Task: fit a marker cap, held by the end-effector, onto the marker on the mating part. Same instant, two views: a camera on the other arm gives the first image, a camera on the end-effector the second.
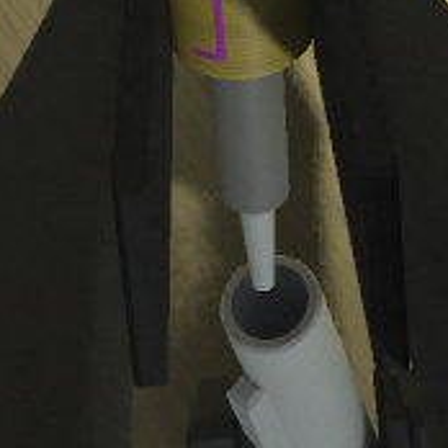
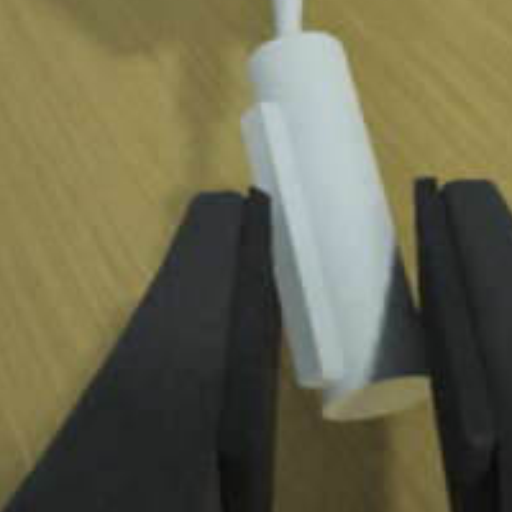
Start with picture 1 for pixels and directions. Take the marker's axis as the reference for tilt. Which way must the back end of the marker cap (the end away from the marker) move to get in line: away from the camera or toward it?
Toward it
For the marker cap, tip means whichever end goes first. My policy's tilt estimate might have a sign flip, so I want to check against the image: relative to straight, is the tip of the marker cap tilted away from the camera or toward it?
The tip is tilted toward the camera.
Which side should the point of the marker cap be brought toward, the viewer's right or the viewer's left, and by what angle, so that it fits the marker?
The viewer's right, 11°
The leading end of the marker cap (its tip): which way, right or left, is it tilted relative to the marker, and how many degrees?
Left, 11°
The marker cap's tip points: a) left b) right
a
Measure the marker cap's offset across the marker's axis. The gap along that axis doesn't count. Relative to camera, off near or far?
Near
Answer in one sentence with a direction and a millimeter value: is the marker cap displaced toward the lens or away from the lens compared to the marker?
It is displaced 0.7 mm toward the lens.
